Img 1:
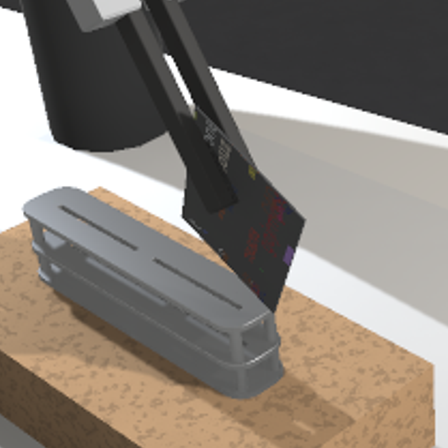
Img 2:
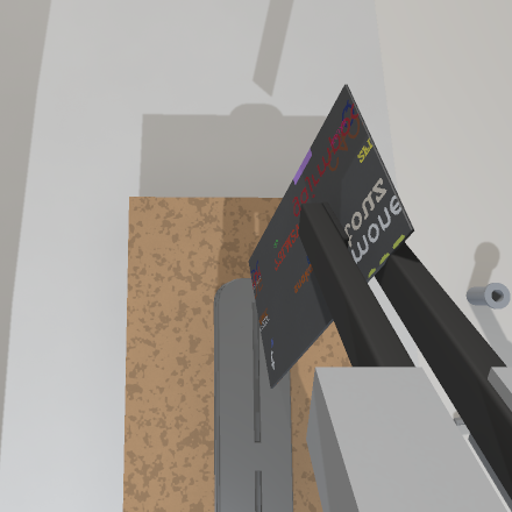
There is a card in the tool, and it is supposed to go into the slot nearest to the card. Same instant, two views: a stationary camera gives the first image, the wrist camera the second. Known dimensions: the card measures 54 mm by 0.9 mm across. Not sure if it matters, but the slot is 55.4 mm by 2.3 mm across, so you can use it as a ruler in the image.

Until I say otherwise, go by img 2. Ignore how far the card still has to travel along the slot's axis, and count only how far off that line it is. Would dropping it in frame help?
Yes
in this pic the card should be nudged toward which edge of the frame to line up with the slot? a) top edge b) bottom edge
b
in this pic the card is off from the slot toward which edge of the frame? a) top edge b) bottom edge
a
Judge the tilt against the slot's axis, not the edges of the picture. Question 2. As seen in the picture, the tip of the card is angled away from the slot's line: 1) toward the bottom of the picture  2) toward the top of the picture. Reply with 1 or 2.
1
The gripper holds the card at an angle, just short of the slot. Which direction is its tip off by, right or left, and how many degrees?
Left, 13 degrees
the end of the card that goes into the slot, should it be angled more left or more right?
right
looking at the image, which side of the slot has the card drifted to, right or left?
left
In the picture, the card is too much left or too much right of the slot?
Too much left
